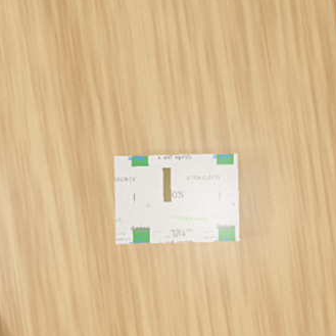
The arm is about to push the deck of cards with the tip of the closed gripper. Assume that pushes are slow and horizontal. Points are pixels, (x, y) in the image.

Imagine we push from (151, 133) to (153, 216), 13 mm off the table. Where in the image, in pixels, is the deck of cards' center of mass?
(178, 199)

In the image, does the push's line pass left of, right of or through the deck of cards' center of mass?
Left of it

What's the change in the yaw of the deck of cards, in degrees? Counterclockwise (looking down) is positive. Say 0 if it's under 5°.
35
